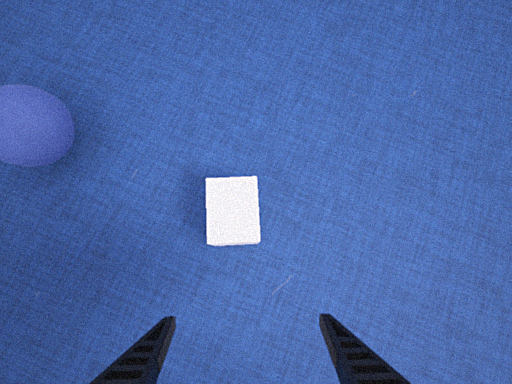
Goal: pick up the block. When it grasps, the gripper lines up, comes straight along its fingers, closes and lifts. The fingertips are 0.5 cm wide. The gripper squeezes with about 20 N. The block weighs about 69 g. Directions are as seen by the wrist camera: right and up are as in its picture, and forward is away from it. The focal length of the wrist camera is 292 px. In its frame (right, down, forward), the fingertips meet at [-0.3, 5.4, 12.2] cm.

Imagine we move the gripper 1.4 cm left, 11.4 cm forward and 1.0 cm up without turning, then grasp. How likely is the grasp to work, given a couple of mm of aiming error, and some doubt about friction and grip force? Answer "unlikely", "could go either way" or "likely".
could go either way

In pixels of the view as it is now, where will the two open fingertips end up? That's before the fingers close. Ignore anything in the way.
[197, 246] and [271, 245]

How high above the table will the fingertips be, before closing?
0.4 cm

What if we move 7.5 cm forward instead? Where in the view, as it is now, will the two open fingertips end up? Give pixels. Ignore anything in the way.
[206, 272] and [295, 271]

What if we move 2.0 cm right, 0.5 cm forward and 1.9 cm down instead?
[225, 361] and [363, 357]

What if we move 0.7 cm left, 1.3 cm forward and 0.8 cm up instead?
[166, 291] and [297, 289]

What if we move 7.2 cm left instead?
[1, 321] and [147, 319]
